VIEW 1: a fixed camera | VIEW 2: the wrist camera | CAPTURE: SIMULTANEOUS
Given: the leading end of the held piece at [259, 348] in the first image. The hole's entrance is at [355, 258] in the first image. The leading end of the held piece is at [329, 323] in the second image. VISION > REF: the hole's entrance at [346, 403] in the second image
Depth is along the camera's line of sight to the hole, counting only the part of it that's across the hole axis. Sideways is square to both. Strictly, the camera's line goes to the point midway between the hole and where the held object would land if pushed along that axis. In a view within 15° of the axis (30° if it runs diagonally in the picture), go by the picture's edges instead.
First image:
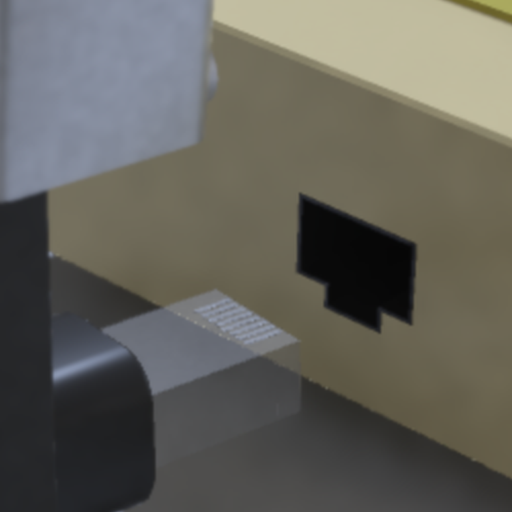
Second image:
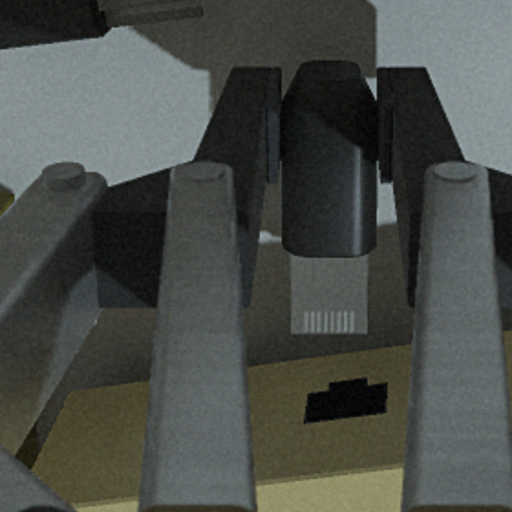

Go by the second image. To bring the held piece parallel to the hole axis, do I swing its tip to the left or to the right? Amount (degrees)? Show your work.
Tip at [329, 323]
30 mm back along its center line: [329, 144]
If it were straight, that would be at [287, 147]
The difference has a component of 41.1 px to the right
At about 6.85 px/mm, that's 41.1 / 6.85 = 6.0 mm
Its rear end leans asin(6.0 / 30) = 12° that way, so its tip points to the left
Answer: 12° right

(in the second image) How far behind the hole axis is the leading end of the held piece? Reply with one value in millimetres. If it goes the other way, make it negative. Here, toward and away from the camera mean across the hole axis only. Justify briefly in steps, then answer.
The second image: tip at [329, 323], hole at [346, 403]
The first image: tip at [259, 348], hole at [355, 258]
Let g be the gap along the axis, d the offset away from the second image's camera, and s the offset to the right in the second image
s ≈ 0.3 mm
In the second image it looks 12.3 mm out along the axis: 0.83 g + 0.56 d = 12.3
In the first image it looks 2.6 mm across the axis (down is positive): 0.85 d - 0.52 s = 2.6
Solving: g = 12.6 mm, d = 3.2 mm
Answer: 3.2

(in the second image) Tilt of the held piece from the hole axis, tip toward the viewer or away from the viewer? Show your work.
If it were straight, the held piece would be seen about 60° from end-on
It's seen about 58° from end-on
Its rear end leans 60 - 58 = 2° toward the viewer, so its tip points away from the viewer
Answer: Away

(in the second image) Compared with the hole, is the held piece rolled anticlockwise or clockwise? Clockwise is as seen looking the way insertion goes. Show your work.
Across its tip, its midline runs from [291, 323] to [366, 323]
Matched to the hole, that would run from [291, 321] to [366, 324]
So it's rolled about 4° anticlockwise
Answer: Anticlockwise
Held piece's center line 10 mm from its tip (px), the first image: [160, 385]
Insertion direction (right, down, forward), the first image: [0.64, -0.36, 0.68]
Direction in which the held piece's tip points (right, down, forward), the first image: [0.78, -0.27, 0.56]
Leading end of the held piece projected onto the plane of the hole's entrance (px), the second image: [345, 391]
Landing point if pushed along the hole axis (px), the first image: [356, 292]

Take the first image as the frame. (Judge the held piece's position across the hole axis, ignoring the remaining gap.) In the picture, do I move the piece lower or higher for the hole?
Move it higher in the picture.

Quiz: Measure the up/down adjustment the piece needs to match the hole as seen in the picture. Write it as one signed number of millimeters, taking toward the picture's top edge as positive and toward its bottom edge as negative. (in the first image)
+2.6 mm
